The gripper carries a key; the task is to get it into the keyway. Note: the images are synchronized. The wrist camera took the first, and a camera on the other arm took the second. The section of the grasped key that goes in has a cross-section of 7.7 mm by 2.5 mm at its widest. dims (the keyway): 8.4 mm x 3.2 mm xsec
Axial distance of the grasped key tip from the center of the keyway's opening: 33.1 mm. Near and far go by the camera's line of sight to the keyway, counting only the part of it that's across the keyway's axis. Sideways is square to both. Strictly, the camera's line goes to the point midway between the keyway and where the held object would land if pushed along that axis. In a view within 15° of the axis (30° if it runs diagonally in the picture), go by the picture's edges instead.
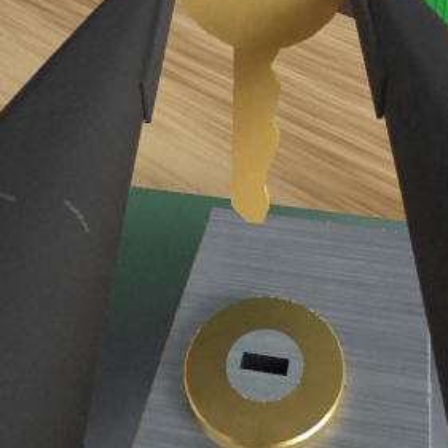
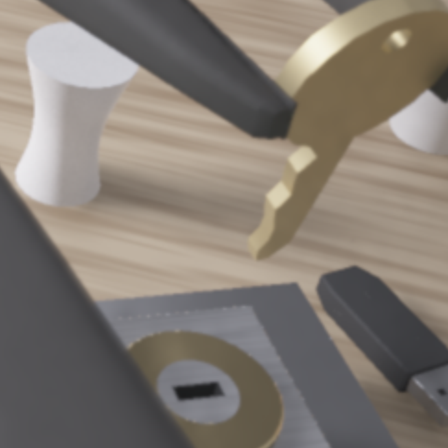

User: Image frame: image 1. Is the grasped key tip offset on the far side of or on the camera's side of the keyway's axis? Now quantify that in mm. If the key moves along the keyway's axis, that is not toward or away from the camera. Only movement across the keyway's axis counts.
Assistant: far side, 1.9 mm
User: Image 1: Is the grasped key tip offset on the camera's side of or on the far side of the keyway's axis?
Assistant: far side
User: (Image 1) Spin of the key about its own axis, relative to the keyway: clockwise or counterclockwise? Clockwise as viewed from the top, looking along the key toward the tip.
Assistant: counterclockwise
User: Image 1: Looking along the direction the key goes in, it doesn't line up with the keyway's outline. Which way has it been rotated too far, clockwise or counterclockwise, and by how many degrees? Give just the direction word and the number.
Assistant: counterclockwise 11
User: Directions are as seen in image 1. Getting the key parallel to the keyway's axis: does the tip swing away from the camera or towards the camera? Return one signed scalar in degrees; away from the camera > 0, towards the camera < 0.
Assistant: 13
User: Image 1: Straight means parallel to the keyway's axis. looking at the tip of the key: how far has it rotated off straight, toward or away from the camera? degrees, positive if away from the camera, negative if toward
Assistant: -13°
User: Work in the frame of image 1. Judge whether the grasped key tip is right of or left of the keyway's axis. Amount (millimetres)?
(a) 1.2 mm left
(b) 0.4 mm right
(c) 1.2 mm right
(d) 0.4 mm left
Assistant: a
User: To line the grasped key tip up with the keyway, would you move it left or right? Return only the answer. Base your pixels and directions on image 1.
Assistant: right
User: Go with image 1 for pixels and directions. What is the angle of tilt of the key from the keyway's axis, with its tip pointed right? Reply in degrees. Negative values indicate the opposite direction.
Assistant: -2
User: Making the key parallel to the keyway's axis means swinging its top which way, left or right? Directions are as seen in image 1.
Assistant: left
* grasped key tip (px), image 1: [255, 218]
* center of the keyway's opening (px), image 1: [264, 363]
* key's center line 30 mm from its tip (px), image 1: [260, 38]
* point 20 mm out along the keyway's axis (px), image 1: [263, 285]
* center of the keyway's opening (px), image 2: [198, 391]
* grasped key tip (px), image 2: [258, 252]
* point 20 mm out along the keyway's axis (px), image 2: [225, 306]
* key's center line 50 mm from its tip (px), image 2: [390, 27]
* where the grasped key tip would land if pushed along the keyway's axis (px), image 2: [210, 398]
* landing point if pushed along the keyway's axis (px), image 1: [257, 354]
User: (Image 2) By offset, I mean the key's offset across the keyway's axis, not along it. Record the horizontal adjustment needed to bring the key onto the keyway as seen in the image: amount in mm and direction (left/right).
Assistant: 2.2 mm left
